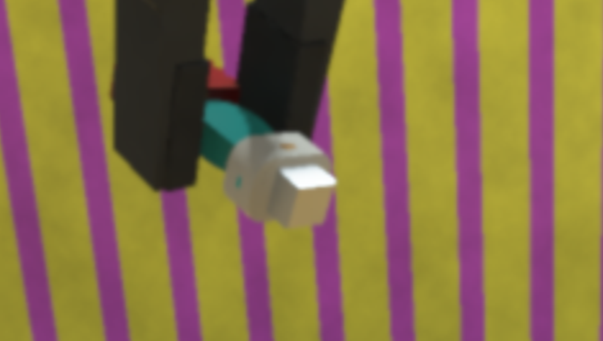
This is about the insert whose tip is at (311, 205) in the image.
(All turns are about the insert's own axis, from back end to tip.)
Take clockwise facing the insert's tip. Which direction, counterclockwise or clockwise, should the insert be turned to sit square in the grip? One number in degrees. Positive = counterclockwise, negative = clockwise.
8
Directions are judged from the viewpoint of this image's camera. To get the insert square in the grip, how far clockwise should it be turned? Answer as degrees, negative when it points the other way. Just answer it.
-8
